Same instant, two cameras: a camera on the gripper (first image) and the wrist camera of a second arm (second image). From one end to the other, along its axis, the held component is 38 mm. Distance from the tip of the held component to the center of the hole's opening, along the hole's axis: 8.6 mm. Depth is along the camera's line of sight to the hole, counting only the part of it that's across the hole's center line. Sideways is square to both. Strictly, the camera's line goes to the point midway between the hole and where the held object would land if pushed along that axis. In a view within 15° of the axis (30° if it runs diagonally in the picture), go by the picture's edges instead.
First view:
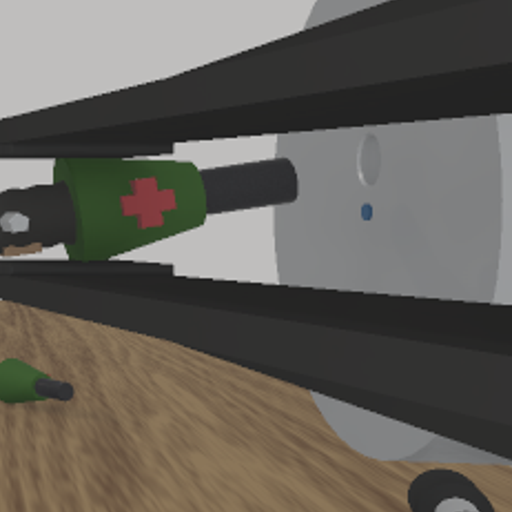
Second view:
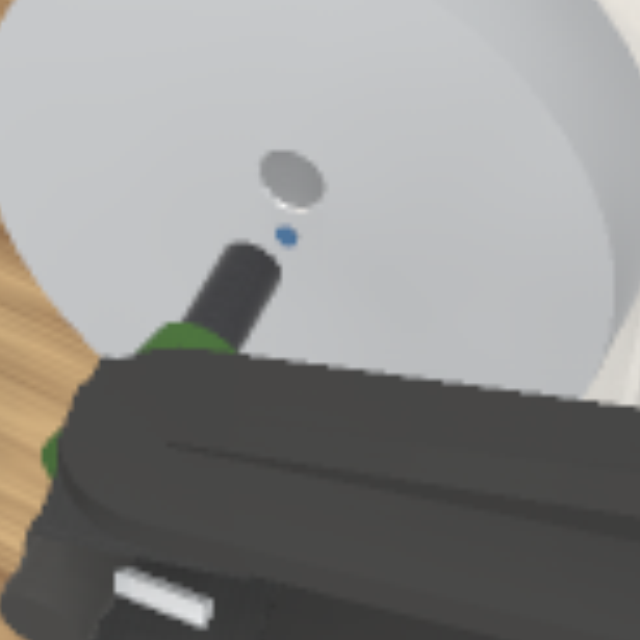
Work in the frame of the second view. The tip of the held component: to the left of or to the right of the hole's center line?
right
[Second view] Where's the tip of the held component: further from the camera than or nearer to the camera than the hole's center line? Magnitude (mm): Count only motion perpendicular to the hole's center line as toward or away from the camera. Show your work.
The second view: tip at (253, 264), hole at (291, 181)
The first view: tip at (289, 179), hole at (368, 160)
Let g be the gap along the axis, d the offset away from the second view's camera, and s the offset to the right in the second view
s ≈ 1.3 mm
In the second view it looks 7.4 mm out along the axis: 0.71 g + 0.71 d = 7.4
In the first view it looks 2.2 mm across the axis (down is positive): 0.93 d + 0.36 s = 2.2
Solving: g = 8.6 mm, d = 1.9 mm
Final answer: further, 1.9 mm
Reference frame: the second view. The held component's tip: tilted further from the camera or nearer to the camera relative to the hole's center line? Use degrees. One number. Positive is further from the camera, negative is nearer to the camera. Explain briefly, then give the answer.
Tip at (253, 264)
30 mm back along its center line: (89, 541)
If it were straight, that would be at (87, 504)
The difference has a component of 33.3 px further from the camera
At about 7.75 px/mm, that's 33.3 / 7.75 = 4.3 mm
Its tail end leans asin(4.3 / 30) = 8° that way, so its tip points nearer to the camera
Final answer: -8
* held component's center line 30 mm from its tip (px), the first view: (22, 219)
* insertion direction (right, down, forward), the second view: [0.46, -0.62, 0.63]
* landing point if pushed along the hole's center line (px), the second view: (295, 203)
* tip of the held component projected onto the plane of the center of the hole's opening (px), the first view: (370, 179)
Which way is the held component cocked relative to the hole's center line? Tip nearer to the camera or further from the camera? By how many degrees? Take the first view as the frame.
0°
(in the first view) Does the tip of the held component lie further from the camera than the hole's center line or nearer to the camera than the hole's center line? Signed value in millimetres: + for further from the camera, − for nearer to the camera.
-0.6
